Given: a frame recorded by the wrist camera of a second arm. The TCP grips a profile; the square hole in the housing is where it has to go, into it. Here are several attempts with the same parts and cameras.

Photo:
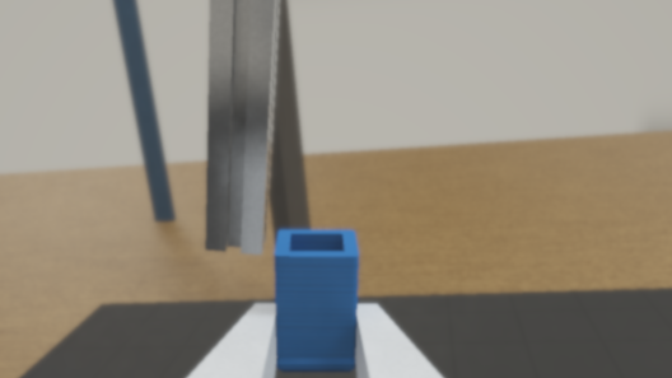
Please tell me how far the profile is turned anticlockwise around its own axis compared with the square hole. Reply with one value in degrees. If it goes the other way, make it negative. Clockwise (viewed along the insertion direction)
-1
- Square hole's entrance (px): (316, 242)
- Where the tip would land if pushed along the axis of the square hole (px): (237, 250)
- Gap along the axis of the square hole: 1.4 mm

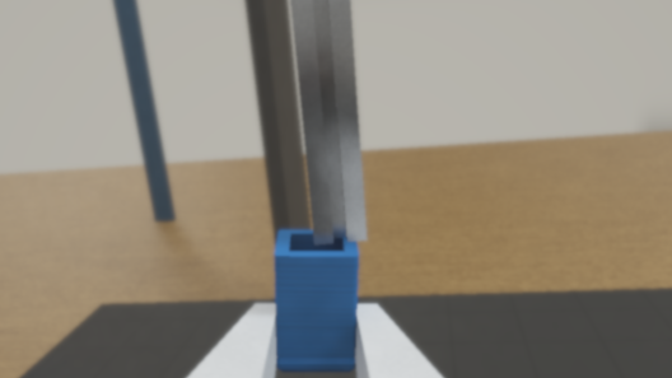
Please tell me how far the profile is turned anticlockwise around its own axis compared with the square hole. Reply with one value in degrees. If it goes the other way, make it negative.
+1
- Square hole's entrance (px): (316, 242)
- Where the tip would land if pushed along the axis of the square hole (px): (339, 237)
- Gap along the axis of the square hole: 0.7 mm

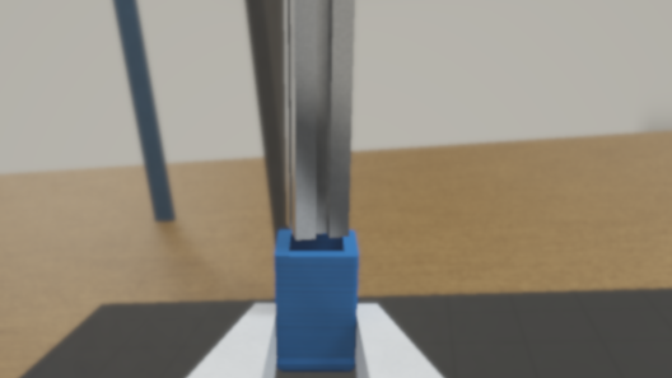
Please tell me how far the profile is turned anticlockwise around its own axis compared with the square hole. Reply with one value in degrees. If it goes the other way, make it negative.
+13
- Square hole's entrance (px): (316, 242)
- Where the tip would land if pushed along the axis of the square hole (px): (316, 242)
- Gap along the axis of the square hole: 2.5 mm

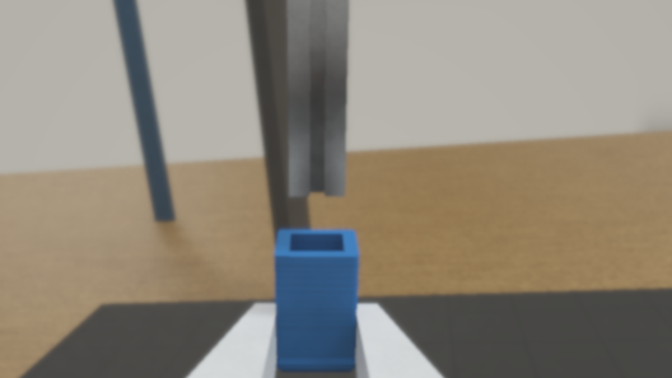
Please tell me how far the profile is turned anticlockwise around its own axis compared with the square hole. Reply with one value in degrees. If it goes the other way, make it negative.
0
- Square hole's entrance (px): (316, 242)
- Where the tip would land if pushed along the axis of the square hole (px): (316, 242)
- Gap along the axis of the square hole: 10.4 mm

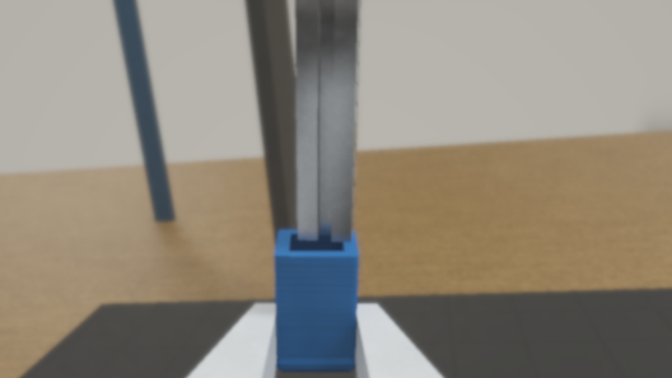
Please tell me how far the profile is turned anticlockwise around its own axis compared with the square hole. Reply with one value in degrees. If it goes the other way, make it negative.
-7
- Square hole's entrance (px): (316, 242)
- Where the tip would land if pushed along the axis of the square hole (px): (326, 240)
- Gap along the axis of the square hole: 2.0 mm

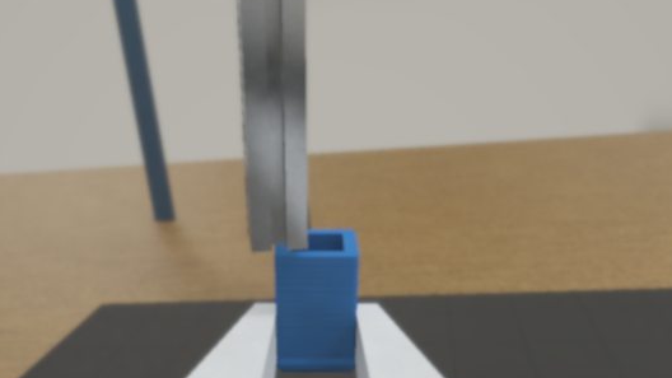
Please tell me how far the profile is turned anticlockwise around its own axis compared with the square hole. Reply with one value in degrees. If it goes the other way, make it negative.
+10
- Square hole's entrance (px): (316, 242)
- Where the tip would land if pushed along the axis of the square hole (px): (276, 250)
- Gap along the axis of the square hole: 2.0 mm
